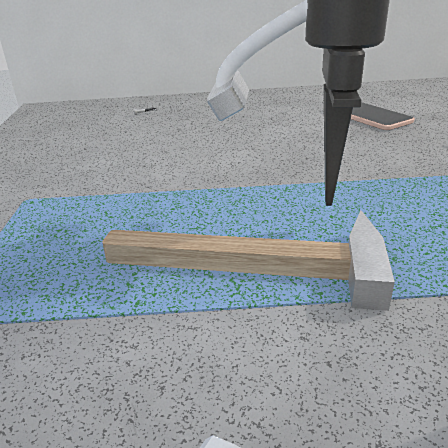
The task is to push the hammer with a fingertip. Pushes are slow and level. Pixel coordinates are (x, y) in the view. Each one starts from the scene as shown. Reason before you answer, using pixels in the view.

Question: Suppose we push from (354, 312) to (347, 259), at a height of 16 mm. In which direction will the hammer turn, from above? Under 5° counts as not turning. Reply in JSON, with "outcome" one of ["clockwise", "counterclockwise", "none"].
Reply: Center of mass: (348, 260)
Looking along the push, its line passes 1 mm left of the center of mass.
That leaves almost no lever to turn it.
Answer: {"outcome": "none"}

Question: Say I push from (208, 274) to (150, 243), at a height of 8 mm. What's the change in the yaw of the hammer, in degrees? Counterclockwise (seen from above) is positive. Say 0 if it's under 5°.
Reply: Center of mass: (348, 260)
Looking along the push, its line passes 85 mm left of the center of mass.
Pushing on the left turns it clockwise.
Answer: -9

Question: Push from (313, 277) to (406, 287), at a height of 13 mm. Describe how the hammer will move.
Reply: Center of mass: (348, 260)
Looking along the push, its line passes 28 mm right of the center of mass.
Pushing on the right turns it counterclockwise.
Answer: It slides, and turns counterclockwise by about 40° (seen from above).

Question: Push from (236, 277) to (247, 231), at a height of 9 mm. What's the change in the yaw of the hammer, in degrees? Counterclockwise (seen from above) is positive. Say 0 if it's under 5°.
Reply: Center of mass: (348, 260)
Looking along the push, its line passes 93 mm left of the center of mass.
Pushing on the left turns it clockwise.
Answer: -31

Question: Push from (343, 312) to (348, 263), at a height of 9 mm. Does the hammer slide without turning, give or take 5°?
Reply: Center of mass: (348, 260)
The line of the push goes through the center of mass.
That leaves almost no lever to turn it.
Answer: Yes
